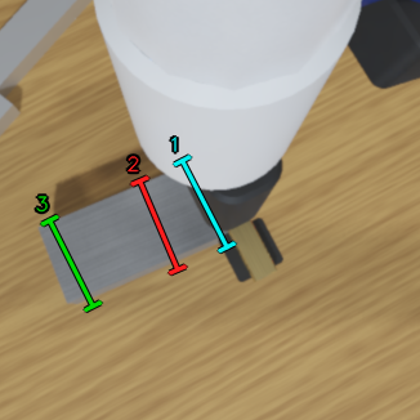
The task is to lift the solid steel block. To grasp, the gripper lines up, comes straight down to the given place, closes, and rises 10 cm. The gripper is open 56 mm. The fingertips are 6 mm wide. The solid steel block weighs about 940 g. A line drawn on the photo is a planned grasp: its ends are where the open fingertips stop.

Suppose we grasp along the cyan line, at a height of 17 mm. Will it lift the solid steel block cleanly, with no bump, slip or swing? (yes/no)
no
